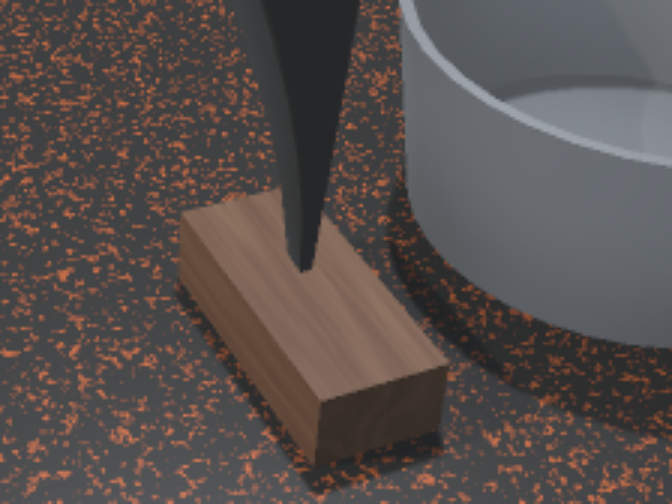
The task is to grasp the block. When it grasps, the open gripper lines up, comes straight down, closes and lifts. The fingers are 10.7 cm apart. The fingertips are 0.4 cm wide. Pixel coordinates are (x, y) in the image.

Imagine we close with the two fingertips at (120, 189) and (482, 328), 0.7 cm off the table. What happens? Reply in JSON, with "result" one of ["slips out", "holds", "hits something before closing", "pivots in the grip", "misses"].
{"result": "slips out"}
